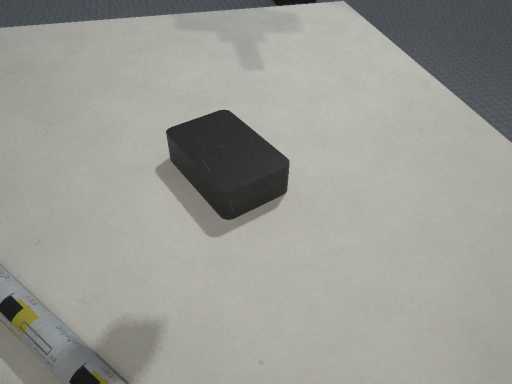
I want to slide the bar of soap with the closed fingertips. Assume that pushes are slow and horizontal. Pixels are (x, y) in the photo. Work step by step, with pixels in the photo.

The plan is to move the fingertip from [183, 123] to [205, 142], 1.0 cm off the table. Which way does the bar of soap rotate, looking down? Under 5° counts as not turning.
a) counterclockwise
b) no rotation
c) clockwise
Center of mass: [226, 159]
Looking along the push, its line passes 0.1 cm left of the center of mass.
That leaves almost no lever to turn it.
Answer: b
